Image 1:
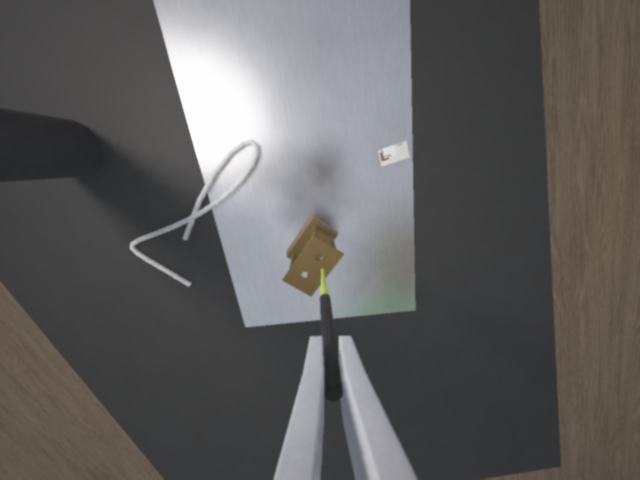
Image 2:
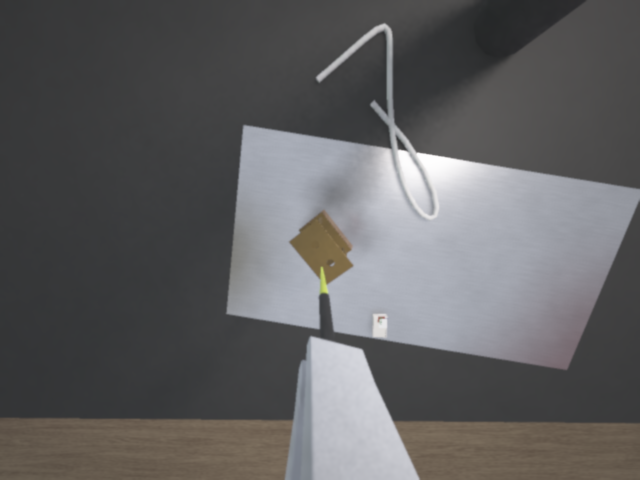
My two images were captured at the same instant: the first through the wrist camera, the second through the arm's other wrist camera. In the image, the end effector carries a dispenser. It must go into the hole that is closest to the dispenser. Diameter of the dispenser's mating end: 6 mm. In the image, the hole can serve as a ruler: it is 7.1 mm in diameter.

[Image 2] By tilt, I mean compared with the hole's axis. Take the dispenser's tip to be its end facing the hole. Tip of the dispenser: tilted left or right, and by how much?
Left by 6°
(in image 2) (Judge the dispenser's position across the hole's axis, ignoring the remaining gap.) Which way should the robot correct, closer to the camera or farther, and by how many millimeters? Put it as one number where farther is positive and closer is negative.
-2.2 mm
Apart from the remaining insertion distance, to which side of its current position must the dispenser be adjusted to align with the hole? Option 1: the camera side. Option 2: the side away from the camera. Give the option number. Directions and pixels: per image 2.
1
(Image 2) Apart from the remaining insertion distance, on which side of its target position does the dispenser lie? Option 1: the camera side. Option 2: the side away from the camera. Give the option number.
2
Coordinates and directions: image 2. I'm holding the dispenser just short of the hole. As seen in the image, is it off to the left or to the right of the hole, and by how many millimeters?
To the left, 6.6 mm
